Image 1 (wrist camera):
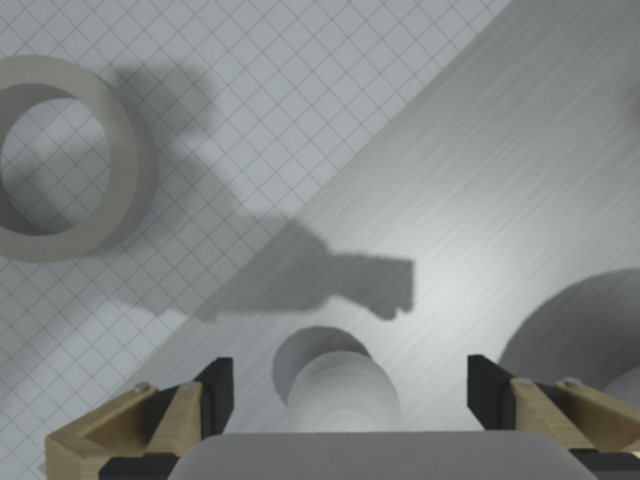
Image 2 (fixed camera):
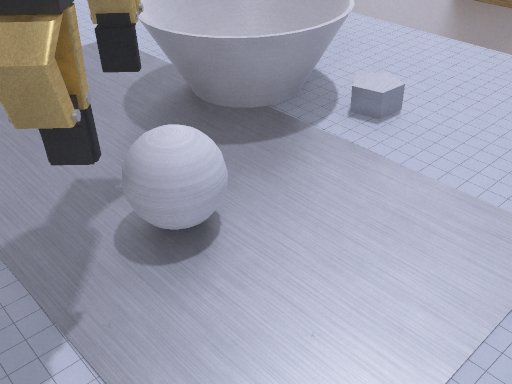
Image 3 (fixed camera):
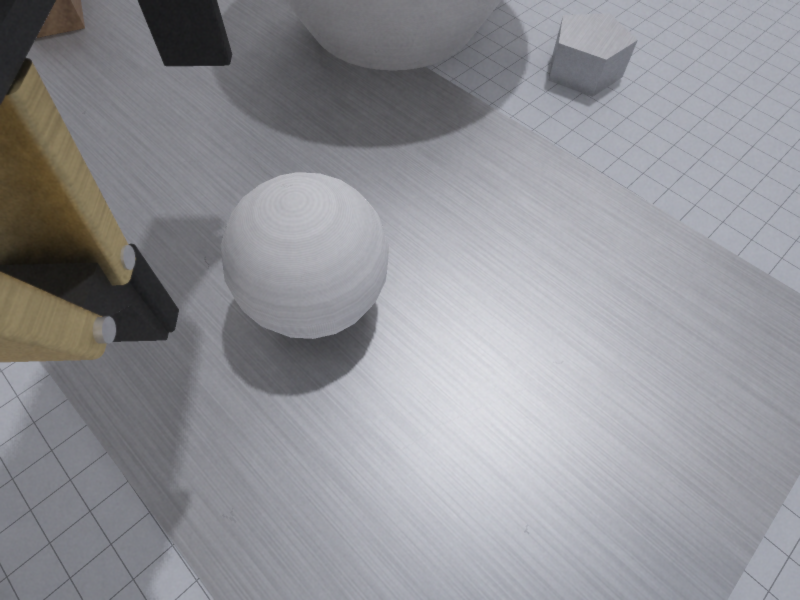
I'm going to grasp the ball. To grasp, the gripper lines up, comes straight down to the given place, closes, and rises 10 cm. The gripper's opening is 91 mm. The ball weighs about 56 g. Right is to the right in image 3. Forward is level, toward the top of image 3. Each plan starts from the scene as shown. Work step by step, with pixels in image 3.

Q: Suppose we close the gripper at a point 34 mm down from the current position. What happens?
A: Open fingertips: (225, 147) and (183, 369)
Their height above the table: 36 mm
Way in: clear.
The fingers overlap it by 9 mm from their tips.
They meet a corner or a slope.
That's too steep for friction to hold.
Answer: It slips out as the fingers close.

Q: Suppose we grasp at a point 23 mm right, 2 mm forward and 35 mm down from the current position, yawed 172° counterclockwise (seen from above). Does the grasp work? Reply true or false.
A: Open fingertips: (243, 365) and (305, 147)
Their height above the table: 34 mm
Way in: clear.
The fingers overlap it by 22 mm from their tips.
Width at the pads: 53 mm
Once gripped, the pads press on it about 10° from head-on.
Weight: about 56 g
Center of mass: (307, 256), 9 mm horizontally from the middle of where it's gripped
The pads can hold that.
Answer: true
